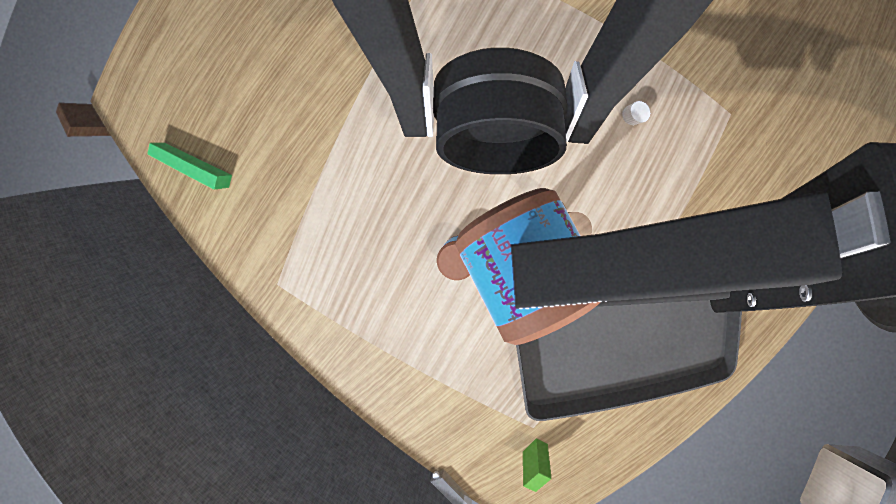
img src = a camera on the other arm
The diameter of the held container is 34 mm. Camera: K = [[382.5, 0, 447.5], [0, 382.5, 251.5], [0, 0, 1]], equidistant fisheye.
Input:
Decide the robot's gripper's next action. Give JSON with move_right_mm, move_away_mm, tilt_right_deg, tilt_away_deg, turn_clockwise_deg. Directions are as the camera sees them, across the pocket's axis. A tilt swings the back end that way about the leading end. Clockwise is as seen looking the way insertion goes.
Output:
{"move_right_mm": -0.1, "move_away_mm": -2.1, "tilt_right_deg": -27, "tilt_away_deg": -4, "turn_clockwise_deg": 0}
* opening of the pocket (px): [501, 151]
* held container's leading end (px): [503, 213]
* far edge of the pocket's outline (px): [502, 172]
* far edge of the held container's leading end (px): [501, 223]
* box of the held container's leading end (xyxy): [458, 187, 546, 237]
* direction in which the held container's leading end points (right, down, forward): [-0.45, -0.88, 0.15]
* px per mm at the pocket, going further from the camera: 1.4
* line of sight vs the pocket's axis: 65°
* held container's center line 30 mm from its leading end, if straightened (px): [502, 315]
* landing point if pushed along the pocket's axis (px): [501, 154]
